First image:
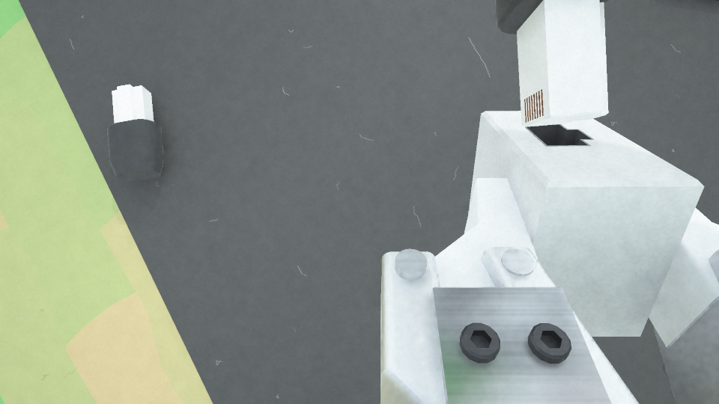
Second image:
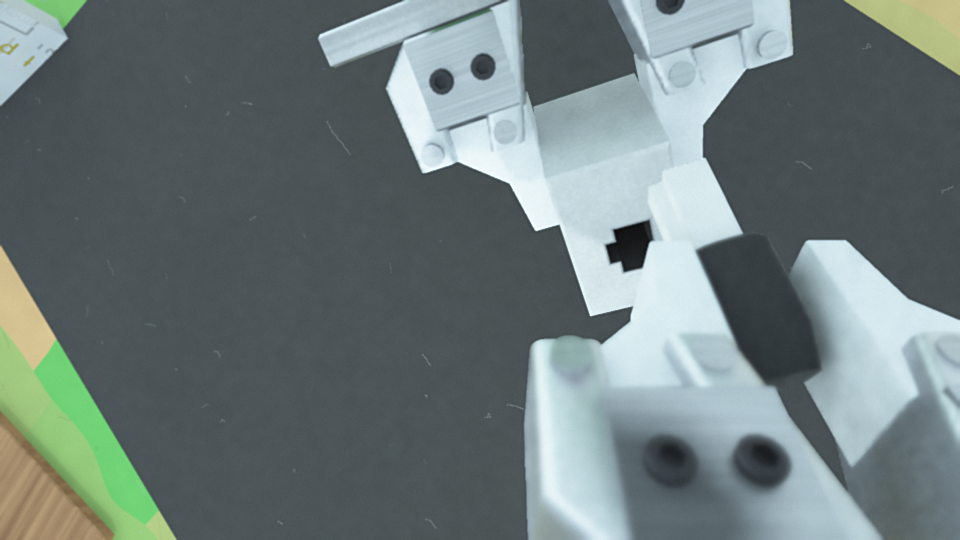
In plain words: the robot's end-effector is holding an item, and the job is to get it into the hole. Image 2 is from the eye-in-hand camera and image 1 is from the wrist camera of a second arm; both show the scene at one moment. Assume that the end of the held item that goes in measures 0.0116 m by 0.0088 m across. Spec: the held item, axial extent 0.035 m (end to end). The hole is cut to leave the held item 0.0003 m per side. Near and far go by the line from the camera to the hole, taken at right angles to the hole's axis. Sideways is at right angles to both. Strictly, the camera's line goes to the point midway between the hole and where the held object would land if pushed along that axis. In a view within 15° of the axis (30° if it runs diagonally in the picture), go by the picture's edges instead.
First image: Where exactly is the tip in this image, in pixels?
[558, 120]
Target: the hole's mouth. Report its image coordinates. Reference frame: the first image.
[553, 134]
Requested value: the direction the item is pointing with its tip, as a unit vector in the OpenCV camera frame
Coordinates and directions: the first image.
[0.08, 1.00, 0.06]
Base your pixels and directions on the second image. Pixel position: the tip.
[680, 183]
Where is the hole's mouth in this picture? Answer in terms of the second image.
[636, 247]
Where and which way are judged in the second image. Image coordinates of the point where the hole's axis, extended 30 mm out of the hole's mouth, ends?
[675, 365]
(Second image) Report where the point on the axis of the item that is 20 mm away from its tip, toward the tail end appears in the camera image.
[730, 291]
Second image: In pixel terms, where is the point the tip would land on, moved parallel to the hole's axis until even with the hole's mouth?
[667, 157]
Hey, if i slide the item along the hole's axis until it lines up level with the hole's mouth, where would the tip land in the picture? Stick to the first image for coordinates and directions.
[546, 174]
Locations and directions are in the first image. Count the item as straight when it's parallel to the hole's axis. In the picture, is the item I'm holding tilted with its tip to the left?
No
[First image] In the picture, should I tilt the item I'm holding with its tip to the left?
Yes
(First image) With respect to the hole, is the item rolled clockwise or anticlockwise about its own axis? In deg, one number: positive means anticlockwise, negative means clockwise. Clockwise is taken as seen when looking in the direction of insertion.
-3
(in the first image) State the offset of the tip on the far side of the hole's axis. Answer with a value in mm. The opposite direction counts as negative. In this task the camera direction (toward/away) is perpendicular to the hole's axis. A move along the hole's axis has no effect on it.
-20.7
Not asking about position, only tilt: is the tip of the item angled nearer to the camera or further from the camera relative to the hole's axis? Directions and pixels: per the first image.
nearer
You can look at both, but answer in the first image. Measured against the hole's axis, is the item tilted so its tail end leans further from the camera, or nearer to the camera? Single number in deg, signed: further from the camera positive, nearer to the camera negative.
20
